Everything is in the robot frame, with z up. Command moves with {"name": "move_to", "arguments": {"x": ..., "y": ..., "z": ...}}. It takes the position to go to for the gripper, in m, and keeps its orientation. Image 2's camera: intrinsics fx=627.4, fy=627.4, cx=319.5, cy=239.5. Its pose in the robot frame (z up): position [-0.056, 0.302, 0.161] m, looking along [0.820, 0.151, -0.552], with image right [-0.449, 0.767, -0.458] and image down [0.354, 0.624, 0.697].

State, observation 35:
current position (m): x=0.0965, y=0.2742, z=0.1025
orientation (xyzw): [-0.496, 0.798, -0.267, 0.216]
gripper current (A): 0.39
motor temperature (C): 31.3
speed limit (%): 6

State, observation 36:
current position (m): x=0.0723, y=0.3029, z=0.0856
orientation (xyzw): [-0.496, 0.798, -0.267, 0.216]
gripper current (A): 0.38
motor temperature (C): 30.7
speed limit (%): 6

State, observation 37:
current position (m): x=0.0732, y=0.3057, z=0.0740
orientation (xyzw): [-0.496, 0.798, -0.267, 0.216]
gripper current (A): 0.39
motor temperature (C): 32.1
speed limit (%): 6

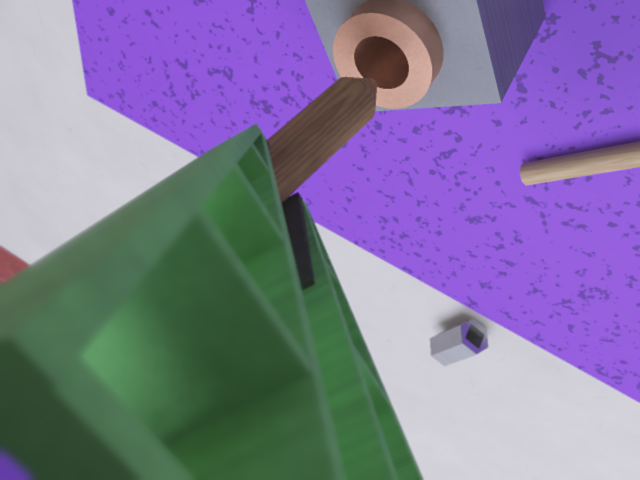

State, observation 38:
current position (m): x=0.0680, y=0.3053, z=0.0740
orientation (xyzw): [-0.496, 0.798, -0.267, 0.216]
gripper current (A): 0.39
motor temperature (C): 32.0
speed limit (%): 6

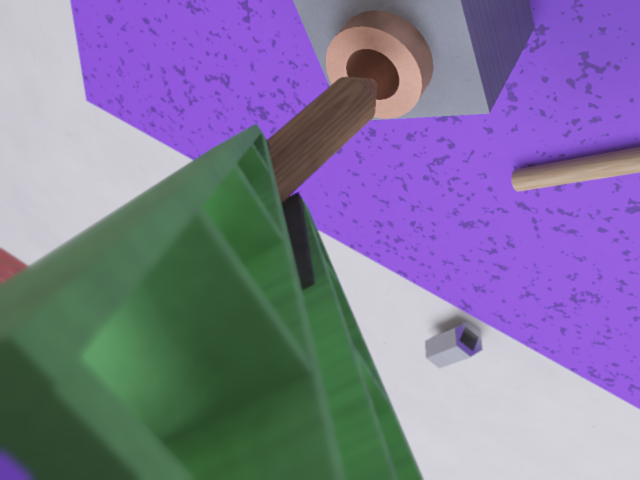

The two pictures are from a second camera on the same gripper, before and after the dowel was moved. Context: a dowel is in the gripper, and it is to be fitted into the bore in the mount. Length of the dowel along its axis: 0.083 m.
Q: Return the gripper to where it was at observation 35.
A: {"name": "move_to", "arguments": {"x": 0.0965, "y": 0.2742, "z": 0.1025}}
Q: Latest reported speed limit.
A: 6%
